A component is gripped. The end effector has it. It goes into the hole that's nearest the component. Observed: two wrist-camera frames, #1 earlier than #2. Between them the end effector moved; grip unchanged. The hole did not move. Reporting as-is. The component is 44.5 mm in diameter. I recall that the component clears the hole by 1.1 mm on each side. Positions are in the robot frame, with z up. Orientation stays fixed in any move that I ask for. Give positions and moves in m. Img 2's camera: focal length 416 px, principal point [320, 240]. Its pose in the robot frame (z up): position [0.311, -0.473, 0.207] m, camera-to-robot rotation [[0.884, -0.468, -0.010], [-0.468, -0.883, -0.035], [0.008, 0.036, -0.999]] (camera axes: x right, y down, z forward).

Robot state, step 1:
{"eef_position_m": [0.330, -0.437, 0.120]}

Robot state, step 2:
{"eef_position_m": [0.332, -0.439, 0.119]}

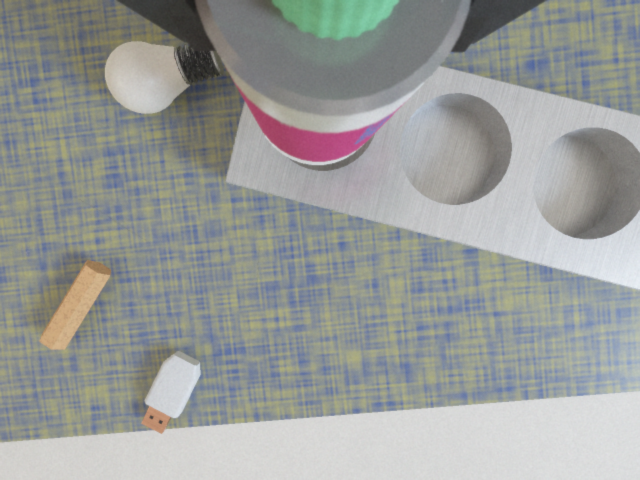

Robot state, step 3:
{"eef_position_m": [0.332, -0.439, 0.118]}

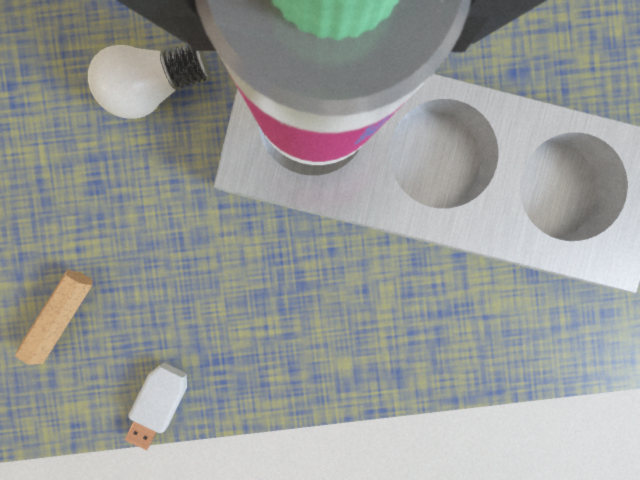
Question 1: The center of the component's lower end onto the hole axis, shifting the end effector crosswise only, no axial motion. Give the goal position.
[0.331, -0.438, 0.118]
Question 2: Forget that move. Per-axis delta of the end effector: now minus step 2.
[0.000, 0.000, -0.001]
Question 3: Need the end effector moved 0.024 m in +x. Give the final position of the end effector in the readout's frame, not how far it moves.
[0.356, -0.439, 0.118]
